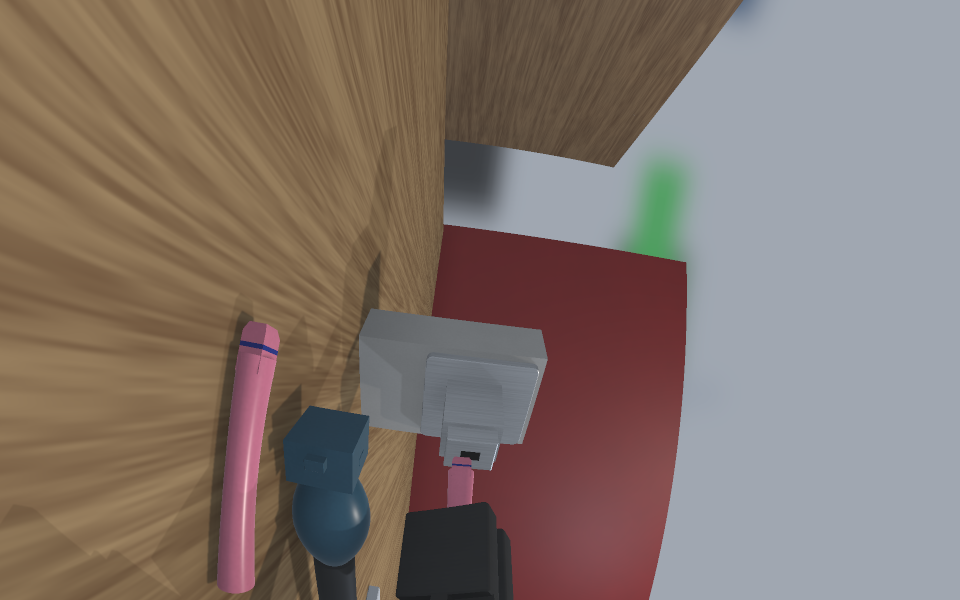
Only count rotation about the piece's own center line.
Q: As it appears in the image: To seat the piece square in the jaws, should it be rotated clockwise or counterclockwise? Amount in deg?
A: Counterclockwise, 23°
